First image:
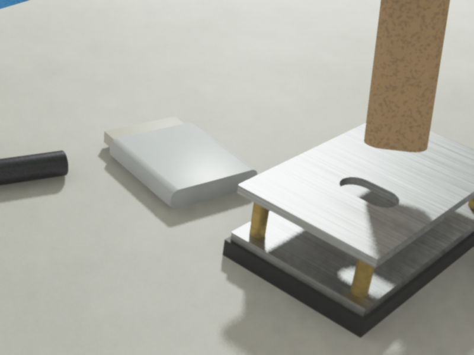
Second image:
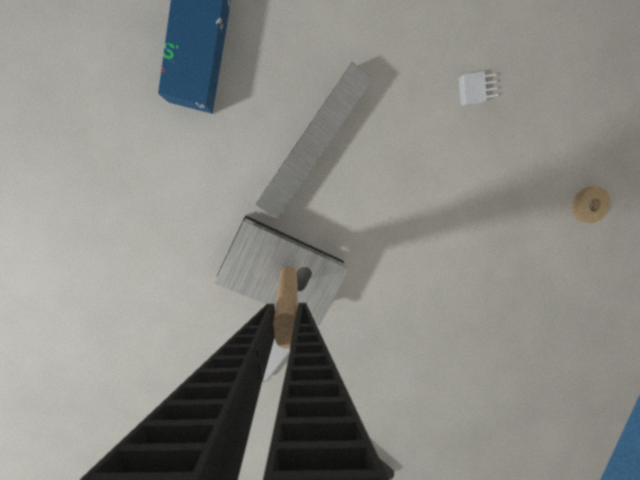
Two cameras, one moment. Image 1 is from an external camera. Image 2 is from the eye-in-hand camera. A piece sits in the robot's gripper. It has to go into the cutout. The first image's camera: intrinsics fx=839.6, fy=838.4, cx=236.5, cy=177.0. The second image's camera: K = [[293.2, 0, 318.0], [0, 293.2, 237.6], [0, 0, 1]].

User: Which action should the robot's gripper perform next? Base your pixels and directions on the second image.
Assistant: Tilt the piece's tail end 6° right and 4° toward the camera, pivoting on its tip. Turn it 30° clockwise, as seen from its tail end. Shift the piece 8.6 mm right and 6.6 mm away from the camera. Then slide it straight in.
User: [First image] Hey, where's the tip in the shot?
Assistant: (395, 144)
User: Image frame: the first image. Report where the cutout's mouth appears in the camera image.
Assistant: (369, 191)
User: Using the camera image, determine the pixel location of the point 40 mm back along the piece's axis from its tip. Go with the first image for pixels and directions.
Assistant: (413, 10)
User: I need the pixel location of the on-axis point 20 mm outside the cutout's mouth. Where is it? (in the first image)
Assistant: (382, 131)
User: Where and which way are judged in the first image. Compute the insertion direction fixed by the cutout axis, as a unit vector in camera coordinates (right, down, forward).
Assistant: [-0.12, 0.86, 0.49]
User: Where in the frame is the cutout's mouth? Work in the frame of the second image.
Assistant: (301, 279)
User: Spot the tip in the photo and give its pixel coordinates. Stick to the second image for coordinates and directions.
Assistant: (288, 279)
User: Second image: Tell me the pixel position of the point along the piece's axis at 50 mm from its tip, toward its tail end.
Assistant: (286, 318)
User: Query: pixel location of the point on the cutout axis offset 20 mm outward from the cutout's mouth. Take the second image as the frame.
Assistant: (304, 288)
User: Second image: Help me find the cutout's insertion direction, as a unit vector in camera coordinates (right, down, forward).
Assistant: [-0.16, -0.17, 0.97]
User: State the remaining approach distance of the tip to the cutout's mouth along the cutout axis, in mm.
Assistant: 12.3 mm
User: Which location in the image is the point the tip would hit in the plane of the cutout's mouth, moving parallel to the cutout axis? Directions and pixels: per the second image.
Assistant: (287, 273)
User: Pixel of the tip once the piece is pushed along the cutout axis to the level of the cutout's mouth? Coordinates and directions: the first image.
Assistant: (386, 179)
